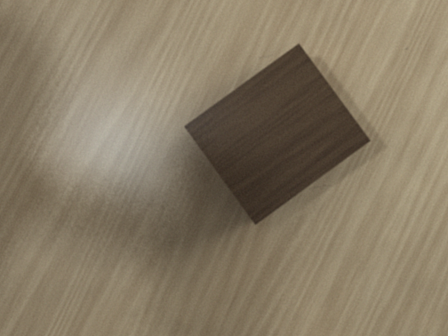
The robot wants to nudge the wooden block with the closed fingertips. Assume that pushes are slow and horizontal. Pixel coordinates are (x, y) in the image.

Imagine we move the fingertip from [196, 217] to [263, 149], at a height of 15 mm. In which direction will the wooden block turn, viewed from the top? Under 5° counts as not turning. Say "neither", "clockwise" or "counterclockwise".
neither
